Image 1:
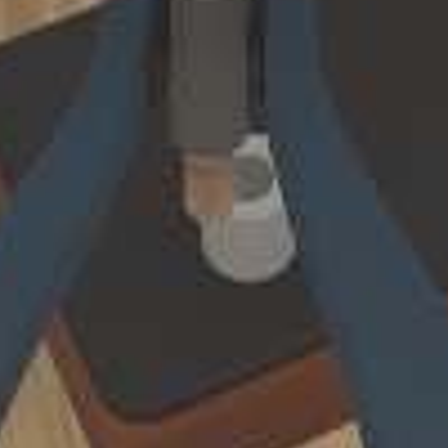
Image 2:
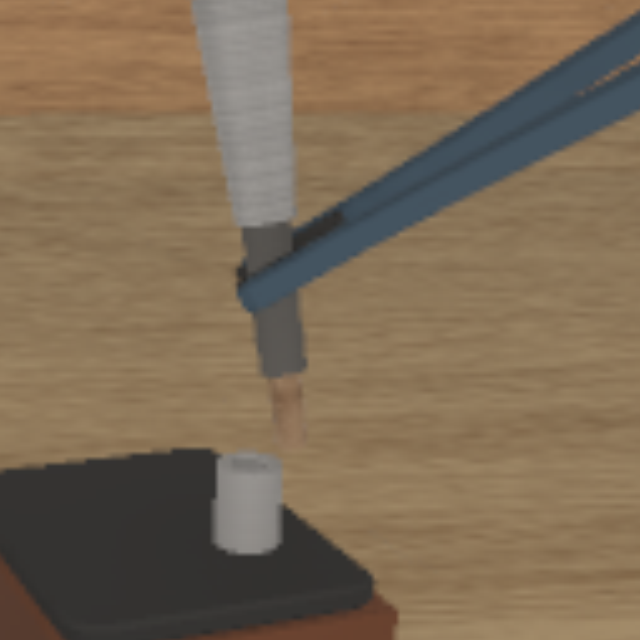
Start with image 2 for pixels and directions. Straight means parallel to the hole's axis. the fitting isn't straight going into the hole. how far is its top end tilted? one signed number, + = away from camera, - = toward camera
+2°

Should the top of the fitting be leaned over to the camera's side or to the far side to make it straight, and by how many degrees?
To the camera's side, 2 degrees.

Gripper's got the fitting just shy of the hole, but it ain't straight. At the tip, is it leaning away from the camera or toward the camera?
Toward

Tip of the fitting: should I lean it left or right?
Left.

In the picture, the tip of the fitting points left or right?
right

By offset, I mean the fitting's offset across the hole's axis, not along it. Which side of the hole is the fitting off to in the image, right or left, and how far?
Right, 6.5 mm

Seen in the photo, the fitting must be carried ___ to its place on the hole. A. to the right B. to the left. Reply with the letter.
B

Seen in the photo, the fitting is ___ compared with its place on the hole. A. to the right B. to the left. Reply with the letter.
A

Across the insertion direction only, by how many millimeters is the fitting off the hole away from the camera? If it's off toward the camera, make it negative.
-3.4 mm
